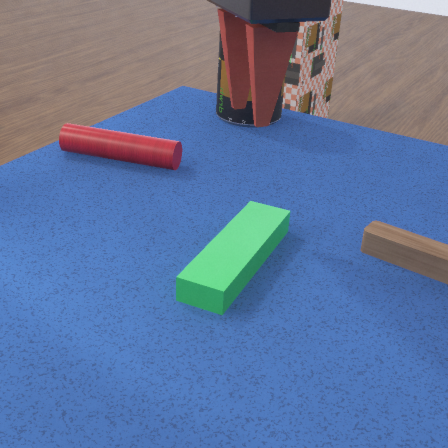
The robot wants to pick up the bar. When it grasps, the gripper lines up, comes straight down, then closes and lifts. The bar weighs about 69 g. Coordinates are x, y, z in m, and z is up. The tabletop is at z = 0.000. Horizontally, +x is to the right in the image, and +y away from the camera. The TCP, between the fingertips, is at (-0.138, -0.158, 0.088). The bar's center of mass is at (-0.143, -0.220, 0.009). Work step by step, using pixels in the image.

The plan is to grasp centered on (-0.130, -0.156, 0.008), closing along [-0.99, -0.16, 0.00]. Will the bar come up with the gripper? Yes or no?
Open fingertips: (230, 212) and (275, 211)
Their height above the table: 0.008 m
Way in: clear.
The fingers overlap it by 0.011 m from their tips.
They meet a corner or a slope.
That's too steep for friction to hold.
Answer: No
